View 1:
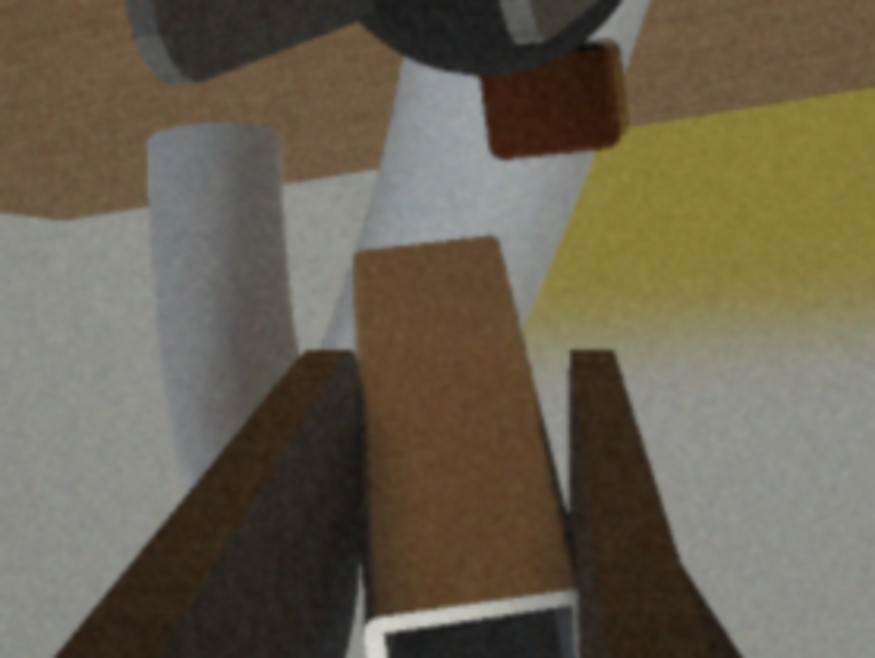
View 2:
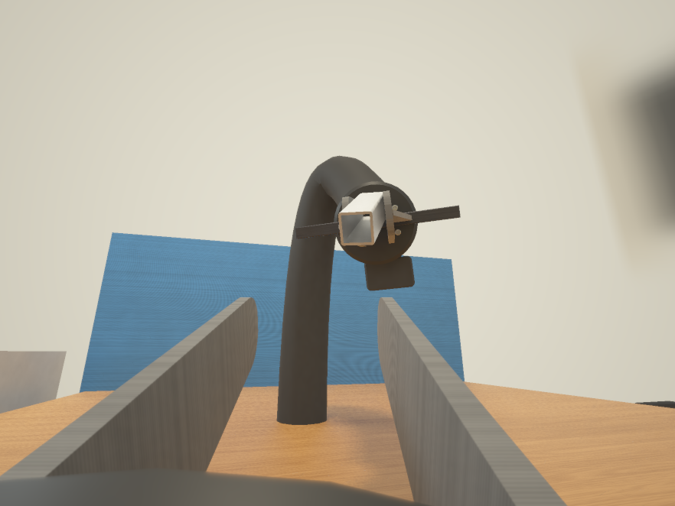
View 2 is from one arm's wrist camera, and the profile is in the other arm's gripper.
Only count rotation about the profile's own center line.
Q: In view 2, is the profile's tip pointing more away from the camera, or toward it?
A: Toward
